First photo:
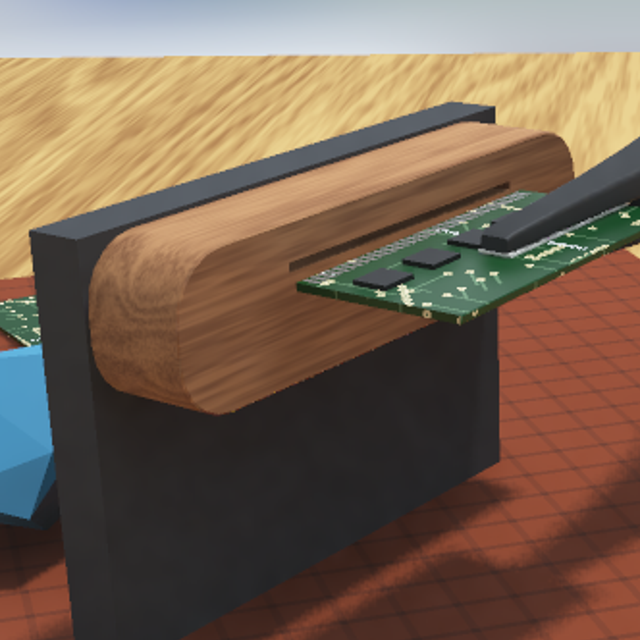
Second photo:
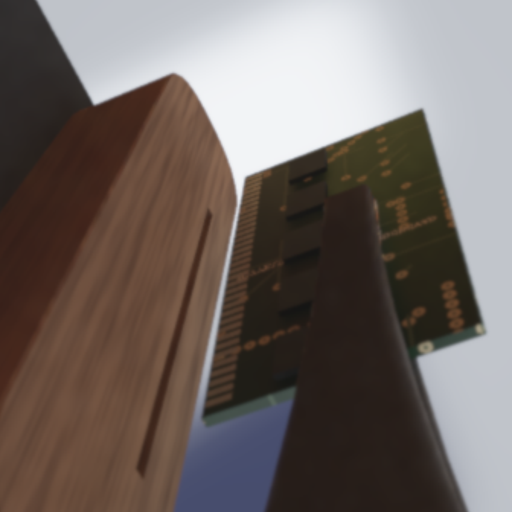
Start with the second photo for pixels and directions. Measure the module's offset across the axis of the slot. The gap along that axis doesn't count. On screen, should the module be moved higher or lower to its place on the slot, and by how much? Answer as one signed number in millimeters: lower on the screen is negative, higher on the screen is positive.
-3 mm
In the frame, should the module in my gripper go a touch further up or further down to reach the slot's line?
down
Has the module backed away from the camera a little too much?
Yes
